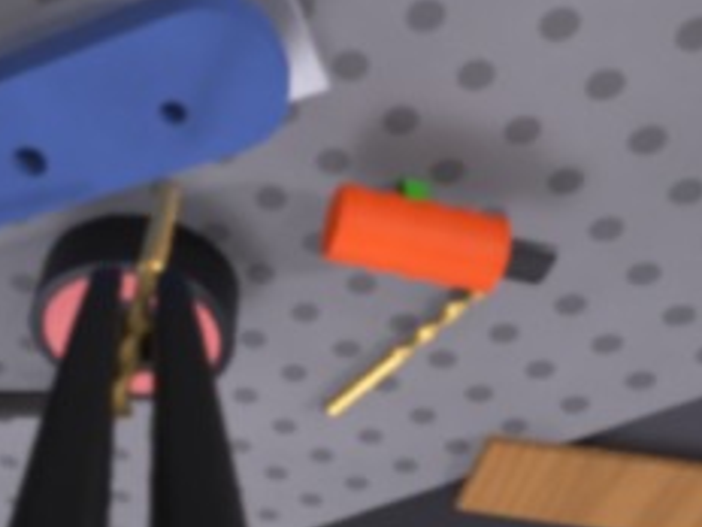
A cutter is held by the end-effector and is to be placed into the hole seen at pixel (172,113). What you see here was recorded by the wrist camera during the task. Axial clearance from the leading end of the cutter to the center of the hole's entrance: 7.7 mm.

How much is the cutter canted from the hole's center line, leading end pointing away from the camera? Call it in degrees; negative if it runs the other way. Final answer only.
+12
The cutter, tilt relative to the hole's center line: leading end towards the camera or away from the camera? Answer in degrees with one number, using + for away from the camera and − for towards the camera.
+12
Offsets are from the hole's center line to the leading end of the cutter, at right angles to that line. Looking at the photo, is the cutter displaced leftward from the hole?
No
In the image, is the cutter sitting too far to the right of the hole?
Yes
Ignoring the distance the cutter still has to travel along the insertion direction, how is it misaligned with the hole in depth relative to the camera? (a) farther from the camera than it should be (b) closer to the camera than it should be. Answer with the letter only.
a
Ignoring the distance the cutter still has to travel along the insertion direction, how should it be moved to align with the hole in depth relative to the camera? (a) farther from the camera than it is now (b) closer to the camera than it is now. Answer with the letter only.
b
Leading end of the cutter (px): [168, 192]
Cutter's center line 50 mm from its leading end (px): [126, 377]
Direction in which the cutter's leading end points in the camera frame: [0.15, -0.52, 0.84]
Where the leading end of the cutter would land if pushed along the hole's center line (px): [173, 163]
